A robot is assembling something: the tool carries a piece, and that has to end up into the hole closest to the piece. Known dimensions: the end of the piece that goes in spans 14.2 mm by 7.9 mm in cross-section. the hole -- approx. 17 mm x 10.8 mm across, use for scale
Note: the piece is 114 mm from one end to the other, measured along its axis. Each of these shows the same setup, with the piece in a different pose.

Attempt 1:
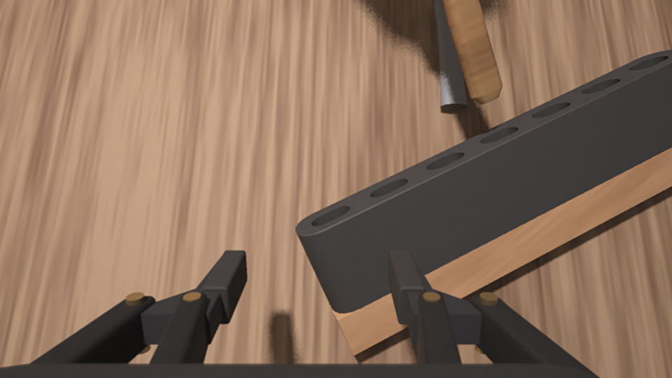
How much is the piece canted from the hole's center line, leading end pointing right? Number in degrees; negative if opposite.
0
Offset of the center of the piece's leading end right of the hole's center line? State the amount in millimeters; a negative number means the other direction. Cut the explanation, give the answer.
0.0
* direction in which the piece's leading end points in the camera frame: [0.37, 0.88, 0.29]

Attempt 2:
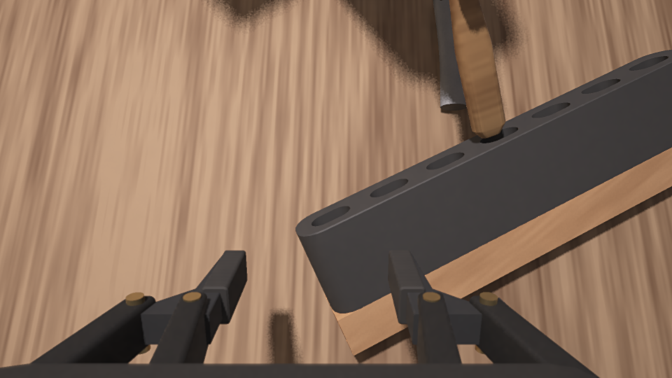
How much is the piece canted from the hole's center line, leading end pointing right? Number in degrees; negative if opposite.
-4
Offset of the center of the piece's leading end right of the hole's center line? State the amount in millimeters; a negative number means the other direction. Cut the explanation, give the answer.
-3.2
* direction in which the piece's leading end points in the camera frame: [0.33, 0.84, 0.43]

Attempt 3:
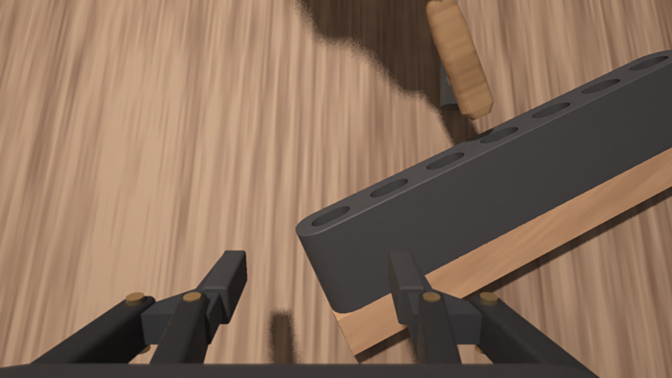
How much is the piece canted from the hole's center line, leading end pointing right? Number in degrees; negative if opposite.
3
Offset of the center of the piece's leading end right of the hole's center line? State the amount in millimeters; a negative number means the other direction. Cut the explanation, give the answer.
-4.8
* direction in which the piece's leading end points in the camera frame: [0.41, 0.88, 0.24]
